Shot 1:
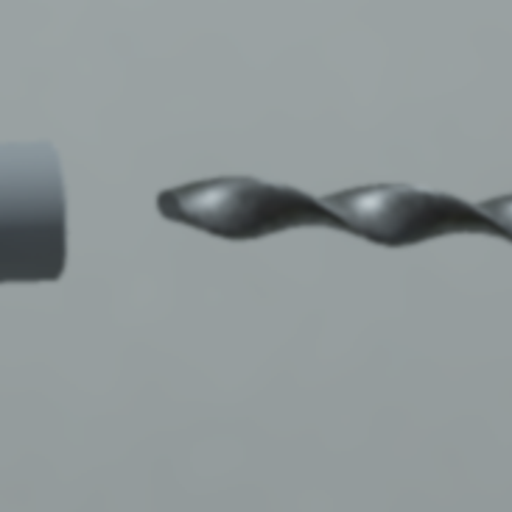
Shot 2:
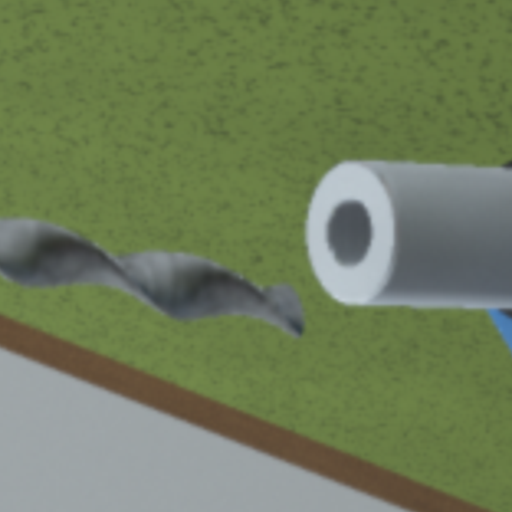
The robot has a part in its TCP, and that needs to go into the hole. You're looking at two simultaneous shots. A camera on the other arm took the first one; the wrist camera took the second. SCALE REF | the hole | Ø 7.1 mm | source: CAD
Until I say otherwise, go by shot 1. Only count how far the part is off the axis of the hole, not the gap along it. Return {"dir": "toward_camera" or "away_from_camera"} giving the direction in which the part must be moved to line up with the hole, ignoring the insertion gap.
{"dir": "away_from_camera"}

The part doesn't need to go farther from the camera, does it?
Yes, it does.

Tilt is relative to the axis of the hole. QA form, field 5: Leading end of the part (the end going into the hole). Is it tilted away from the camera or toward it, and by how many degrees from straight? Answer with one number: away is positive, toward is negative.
-8°

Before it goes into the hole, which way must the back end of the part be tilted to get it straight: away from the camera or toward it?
The back end must be tilted 8° toward the camera.

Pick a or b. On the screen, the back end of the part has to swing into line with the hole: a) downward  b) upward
b

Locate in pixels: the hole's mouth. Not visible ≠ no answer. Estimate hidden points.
[55, 210]

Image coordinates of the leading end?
[168, 205]

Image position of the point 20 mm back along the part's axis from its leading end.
[359, 214]

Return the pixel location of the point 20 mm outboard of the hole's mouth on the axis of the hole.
[244, 202]

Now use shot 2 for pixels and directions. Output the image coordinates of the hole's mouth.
[348, 231]

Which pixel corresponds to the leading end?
[292, 310]

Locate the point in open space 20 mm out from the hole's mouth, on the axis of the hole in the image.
[178, 224]

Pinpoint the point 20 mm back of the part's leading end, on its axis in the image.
[116, 272]

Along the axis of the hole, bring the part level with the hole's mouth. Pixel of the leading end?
[375, 313]

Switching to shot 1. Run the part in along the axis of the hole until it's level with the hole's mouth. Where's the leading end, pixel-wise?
[71, 209]

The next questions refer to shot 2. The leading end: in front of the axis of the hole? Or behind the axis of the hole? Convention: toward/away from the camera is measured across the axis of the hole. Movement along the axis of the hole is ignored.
In front

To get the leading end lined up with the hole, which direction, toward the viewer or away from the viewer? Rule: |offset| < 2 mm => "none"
Away

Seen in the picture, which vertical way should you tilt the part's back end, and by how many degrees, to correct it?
Down, 9°
